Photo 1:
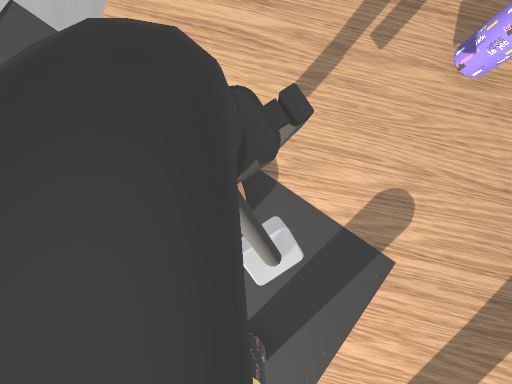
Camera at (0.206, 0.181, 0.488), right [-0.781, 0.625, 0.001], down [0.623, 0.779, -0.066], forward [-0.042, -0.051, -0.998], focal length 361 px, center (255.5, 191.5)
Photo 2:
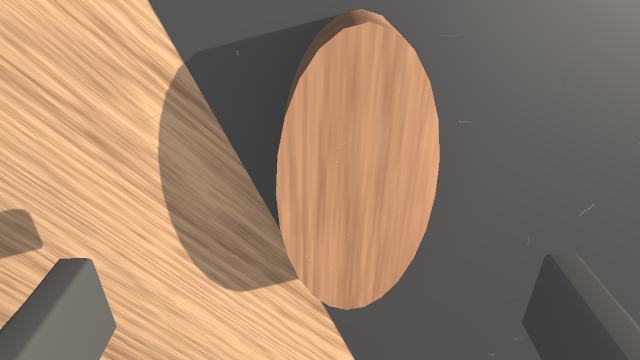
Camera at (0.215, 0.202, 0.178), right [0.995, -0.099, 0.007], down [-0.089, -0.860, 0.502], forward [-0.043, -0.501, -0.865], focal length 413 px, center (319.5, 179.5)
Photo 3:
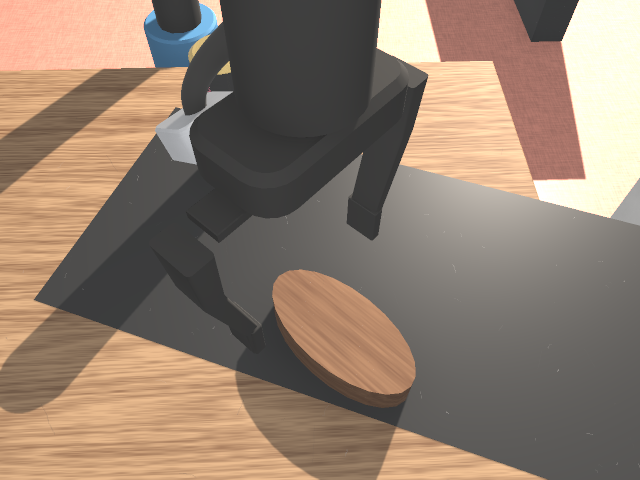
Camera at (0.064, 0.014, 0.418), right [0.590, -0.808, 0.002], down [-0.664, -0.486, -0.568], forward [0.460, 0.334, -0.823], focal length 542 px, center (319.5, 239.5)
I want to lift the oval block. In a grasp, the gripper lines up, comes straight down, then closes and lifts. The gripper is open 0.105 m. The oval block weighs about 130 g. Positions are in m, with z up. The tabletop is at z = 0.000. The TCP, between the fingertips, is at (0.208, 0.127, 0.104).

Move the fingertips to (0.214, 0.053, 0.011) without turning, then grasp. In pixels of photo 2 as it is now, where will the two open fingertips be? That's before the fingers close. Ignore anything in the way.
(245, 263) and (442, 261)

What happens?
It's held firmly, and lifts cleanly.

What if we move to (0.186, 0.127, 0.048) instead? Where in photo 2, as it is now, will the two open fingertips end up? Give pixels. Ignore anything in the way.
(114, 185) and (400, 182)

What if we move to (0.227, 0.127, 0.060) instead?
(217, 192) and (528, 190)
